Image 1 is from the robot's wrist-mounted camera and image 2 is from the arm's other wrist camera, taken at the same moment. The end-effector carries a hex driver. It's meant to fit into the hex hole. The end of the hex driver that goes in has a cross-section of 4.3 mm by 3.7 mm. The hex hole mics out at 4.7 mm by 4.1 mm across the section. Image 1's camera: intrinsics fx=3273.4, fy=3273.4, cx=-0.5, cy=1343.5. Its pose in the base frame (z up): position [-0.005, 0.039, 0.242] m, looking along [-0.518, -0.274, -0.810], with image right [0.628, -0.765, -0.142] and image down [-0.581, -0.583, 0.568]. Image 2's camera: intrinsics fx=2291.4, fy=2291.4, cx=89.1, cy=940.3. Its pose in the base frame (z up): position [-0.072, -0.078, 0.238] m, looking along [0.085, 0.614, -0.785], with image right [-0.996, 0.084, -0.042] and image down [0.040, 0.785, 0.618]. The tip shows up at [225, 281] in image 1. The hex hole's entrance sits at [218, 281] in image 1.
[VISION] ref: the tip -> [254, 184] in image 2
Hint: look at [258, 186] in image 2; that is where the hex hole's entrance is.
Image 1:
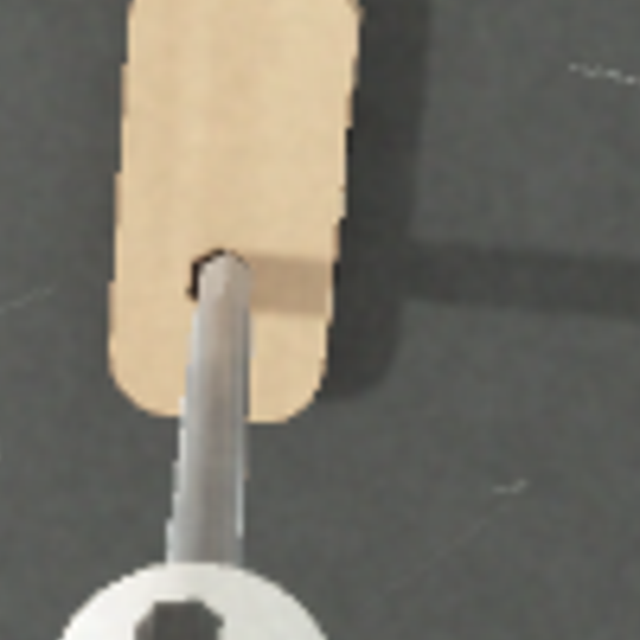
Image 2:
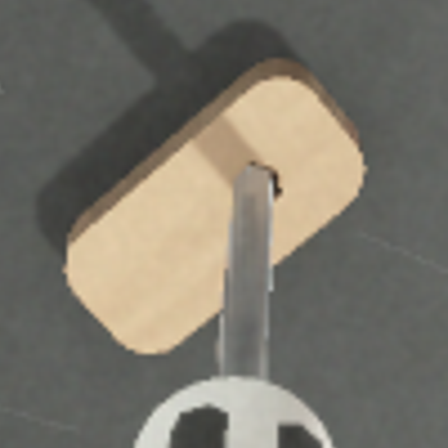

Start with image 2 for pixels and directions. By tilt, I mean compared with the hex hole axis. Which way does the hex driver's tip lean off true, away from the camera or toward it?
Away
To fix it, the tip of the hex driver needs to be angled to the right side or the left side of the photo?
It needs to be angled to the left side.
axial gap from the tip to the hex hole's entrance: 0.3 mm
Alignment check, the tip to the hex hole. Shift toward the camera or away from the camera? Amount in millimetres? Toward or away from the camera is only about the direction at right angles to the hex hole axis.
0.3 mm away
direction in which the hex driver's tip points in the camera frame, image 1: [0.08, -0.58, 0.81]
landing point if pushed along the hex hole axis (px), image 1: [225, 280]
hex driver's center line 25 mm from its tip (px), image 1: [216, 401]
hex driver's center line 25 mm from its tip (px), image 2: [248, 267]
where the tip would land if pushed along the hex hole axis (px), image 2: [254, 183]
